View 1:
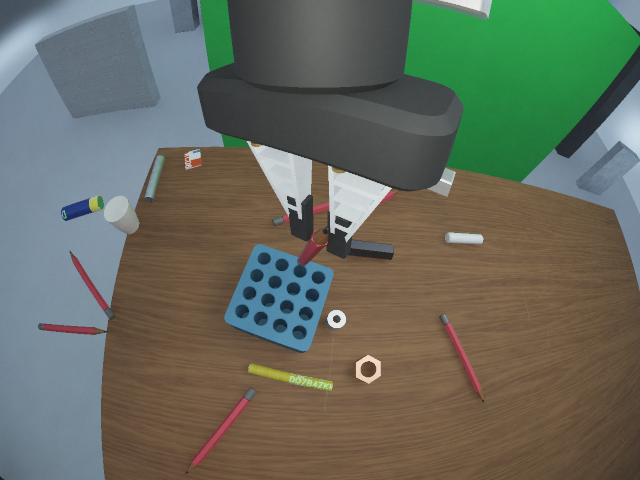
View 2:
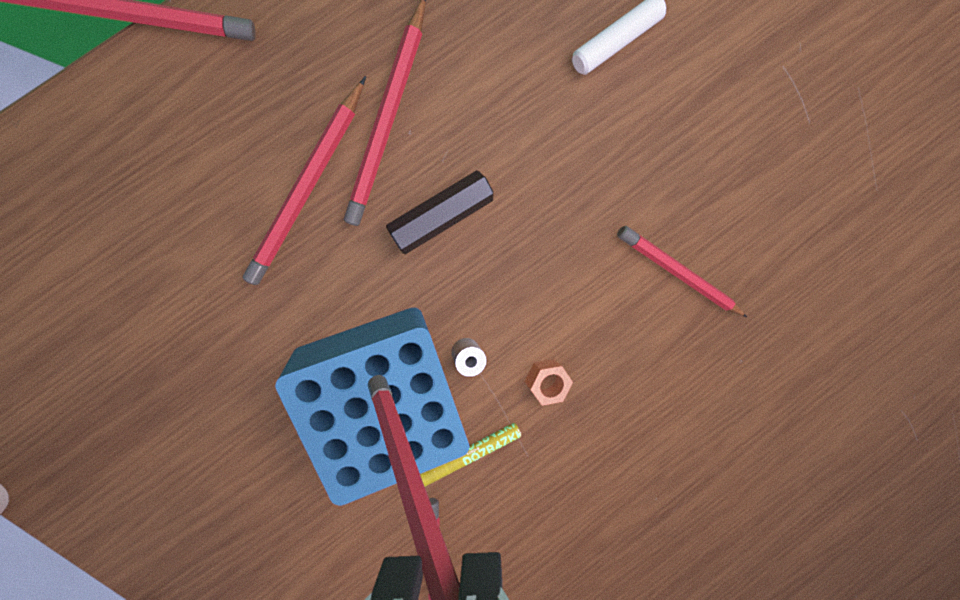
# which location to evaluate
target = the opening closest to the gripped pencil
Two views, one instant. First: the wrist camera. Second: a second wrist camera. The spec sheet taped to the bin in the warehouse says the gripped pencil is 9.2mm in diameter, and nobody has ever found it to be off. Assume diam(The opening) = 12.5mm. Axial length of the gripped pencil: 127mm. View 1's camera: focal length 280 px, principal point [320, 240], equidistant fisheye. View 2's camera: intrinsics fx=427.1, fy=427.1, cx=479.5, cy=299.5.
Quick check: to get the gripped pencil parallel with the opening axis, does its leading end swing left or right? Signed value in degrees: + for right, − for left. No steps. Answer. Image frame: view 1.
+4
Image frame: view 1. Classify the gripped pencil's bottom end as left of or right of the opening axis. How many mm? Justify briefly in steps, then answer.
Leading end at [302, 261], opening at [299, 270]
Gap along the axis ≈ 22.3 mm
Pushed straight in, it lands at [300, 270]
Its miss has a component of 0.6 px right
Scale that way ≈ 1.07 px/mm
Offset = 0.6 / 1.07 = 0.6 mm
Answer: 0.6 mm right
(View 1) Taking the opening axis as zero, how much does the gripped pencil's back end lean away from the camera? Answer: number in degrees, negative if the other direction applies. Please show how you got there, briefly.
Leading end at [302, 261]
50 mm back along its center line: [308, 253]
If it were straight, that would be at [306, 236]
The difference has a component of 16.0 px towards the camera
At about 1.31 px/mm, that's 16.0 / 1.31 = 12.2 mm
Its back end leans asin(12.2 / 50) = 14° that way, so its leading end points away from the camera
Answer: -14
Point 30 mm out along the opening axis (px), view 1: [301, 259]
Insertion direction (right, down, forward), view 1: [-0.12, 0.43, 0.90]
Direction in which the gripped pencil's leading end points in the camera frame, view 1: [-0.15, 0.18, 0.97]
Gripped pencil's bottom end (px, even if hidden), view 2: [377, 382]
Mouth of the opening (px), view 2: [377, 366]
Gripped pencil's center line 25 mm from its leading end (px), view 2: [387, 415]
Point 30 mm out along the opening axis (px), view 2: [376, 391]
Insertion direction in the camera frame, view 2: [-0.22, -0.23, 0.95]
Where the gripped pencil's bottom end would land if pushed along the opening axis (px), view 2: [377, 364]
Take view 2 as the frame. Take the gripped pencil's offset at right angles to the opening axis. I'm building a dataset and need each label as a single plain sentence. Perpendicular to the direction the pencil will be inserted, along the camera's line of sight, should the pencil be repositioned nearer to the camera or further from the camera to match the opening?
It should be repositioned further from the camera.
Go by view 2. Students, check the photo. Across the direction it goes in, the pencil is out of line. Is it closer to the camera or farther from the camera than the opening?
Closer
